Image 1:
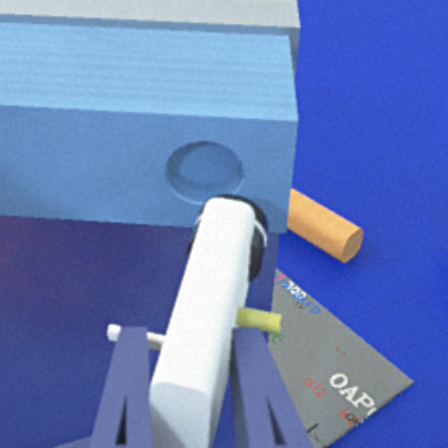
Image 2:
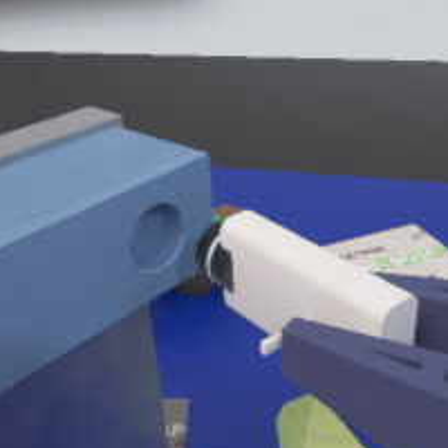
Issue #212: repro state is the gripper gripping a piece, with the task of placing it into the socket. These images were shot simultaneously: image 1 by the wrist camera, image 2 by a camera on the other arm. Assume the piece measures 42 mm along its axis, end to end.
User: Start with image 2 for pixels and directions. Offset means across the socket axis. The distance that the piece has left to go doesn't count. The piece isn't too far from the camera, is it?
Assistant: Yes, it is.
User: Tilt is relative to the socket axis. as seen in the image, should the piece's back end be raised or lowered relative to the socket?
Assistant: it should be raised.
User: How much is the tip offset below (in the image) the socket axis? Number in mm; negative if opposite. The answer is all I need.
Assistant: -2.8
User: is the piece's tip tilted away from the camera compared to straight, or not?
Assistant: yes
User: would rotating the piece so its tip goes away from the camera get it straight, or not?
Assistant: no
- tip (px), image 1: [234, 221]
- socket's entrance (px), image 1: [204, 173]
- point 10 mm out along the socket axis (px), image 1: [203, 211]
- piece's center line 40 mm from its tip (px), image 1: [181, 422]
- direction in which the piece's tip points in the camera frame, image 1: [0.27, -0.47, 0.84]
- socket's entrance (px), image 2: [158, 238]
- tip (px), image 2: [219, 247]
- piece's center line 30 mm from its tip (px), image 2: [336, 318]
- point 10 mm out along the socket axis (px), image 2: [195, 253]
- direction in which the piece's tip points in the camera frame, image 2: [-0.63, -0.37, 0.68]
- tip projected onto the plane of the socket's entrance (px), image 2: [178, 230]
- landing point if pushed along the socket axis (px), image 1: [233, 178]
